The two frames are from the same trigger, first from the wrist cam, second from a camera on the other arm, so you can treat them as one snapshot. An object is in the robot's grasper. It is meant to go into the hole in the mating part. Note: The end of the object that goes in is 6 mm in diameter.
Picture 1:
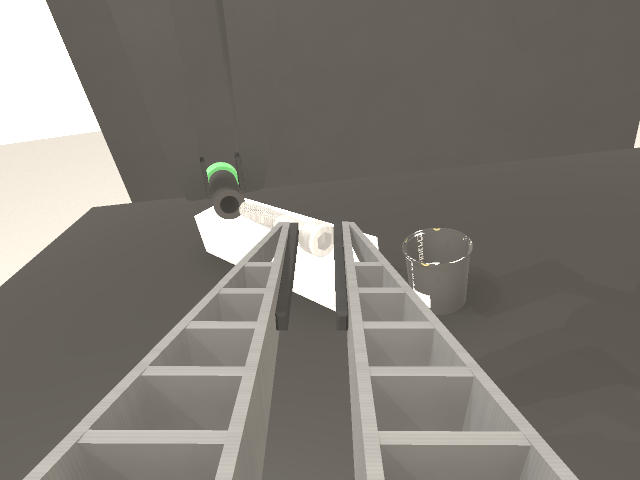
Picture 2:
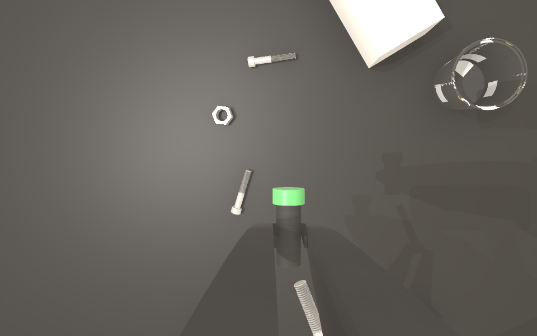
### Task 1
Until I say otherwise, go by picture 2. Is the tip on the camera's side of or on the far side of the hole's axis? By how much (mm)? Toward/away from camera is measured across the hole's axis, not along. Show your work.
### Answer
Picture 2: tip at (299, 282), hole at (288, 263)
Picture 1: tip at (246, 209), hole at (229, 204)
Let g be the gap along the axis, d the offset away from picture 2's camera, and s the offset to the right in picture 2
s ≈ 5.0 mm
In picture 2 it looks 8.1 mm out along the axis: 0.95 g - 0.3 d = 8.1
In picture 1 it looks 3.0 mm out along the axis: 0.34 g + 0.94 d + 0.05 s = 3.0
Solving: g = 8.5 mm, d = -0.1 mm
Answer: Camera's side, 0.1 mm

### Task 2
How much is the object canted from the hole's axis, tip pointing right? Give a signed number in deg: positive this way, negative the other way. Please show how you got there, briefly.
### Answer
Tip at (299, 282)
20 mm back along its center line: (316, 325)
If it were straight, that would be at (299, 327)
The difference has a component of 16.9 px right
At about 2.27 px/mm, that's 16.9 / 2.27 = 7.4 mm
Its rear end leans asin(7.4 / 20) = 22° that way, so its tip points left
Answer: -22

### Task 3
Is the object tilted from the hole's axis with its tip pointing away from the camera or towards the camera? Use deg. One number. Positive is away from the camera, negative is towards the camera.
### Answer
2
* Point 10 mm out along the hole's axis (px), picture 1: (232, 214)
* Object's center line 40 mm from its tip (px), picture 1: (319, 238)
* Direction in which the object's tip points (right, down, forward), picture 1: [-0.62, -0.26, 0.75]
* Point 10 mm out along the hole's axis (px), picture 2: (288, 286)
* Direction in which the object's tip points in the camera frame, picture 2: [-0.37, -0.93, 0.03]
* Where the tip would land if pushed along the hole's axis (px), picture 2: (299, 264)
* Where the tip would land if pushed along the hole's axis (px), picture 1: (243, 201)
